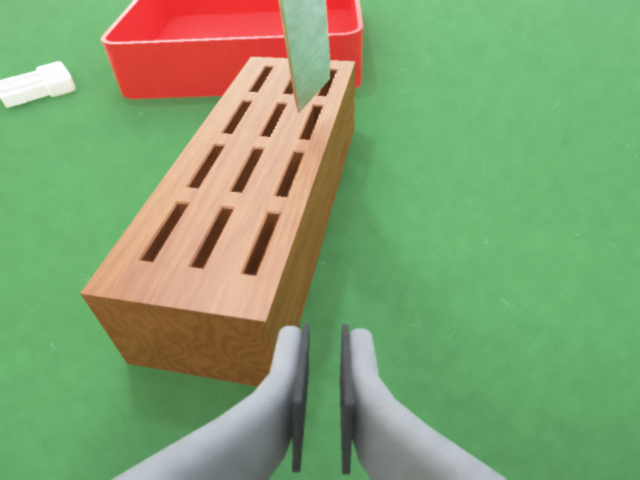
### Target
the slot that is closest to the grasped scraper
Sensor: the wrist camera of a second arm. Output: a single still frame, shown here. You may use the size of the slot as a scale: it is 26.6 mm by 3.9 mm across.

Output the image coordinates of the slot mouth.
(311, 121)
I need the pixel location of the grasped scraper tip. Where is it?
(314, 95)
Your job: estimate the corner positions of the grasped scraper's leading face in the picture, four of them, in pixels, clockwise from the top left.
(328, 78), (330, 78), (299, 113), (297, 112)
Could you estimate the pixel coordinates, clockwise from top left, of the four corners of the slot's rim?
(313, 104), (322, 105), (309, 139), (299, 138)
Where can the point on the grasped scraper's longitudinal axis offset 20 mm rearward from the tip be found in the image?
(309, 49)
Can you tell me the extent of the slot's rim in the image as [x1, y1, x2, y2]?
[299, 104, 322, 139]
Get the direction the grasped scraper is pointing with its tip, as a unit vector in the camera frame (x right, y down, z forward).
[0.08, 0.56, 0.82]
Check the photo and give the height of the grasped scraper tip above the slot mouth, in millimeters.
10.5
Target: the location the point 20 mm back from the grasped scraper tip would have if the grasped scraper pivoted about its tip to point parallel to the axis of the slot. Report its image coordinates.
(311, 44)
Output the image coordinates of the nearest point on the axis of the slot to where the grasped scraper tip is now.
(310, 97)
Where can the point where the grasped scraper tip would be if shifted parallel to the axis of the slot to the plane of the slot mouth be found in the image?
(315, 118)
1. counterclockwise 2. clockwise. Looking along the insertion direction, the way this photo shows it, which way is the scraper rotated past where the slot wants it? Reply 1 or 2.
2
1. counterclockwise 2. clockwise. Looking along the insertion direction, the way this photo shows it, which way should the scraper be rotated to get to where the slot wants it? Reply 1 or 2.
1
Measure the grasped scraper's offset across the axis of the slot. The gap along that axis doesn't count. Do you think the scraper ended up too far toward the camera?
No
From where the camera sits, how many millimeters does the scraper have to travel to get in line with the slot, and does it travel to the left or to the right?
1.8 mm, to the left
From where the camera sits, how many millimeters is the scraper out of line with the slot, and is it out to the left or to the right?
1.8 mm, to the right
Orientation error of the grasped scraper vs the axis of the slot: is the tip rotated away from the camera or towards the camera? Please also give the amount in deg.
10.3° away
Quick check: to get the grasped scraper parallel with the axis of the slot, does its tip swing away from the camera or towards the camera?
towards
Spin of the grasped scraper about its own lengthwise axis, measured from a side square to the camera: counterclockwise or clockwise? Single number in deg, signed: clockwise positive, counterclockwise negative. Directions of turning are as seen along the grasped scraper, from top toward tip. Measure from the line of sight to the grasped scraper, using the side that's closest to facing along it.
35.8
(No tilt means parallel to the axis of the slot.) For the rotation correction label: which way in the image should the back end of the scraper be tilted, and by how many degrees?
Right, 2.8°
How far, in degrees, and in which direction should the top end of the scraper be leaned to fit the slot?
2.8° to the right
